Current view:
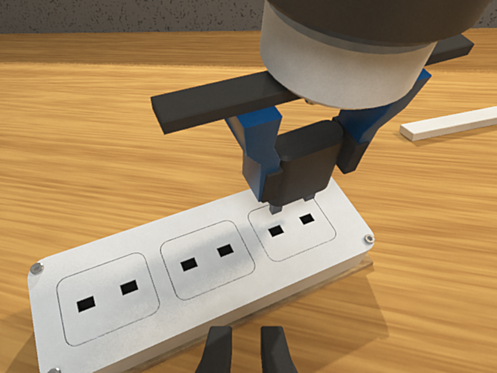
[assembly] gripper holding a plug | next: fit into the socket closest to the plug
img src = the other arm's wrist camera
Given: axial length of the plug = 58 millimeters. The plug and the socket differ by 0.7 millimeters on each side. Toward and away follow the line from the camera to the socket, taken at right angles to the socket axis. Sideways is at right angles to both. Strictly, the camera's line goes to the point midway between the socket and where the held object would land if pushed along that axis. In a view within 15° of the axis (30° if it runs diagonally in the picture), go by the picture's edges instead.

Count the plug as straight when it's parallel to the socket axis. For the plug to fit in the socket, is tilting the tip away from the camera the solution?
No
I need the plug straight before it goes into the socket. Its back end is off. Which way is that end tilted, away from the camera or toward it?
Toward the camera.
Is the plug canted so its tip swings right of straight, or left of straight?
Right
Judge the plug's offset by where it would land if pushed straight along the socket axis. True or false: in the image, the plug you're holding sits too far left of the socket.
True
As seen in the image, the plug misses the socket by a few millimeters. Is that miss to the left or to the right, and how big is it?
To the left, 4 mm
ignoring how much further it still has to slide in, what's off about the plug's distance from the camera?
it's too far
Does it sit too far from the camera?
Yes.
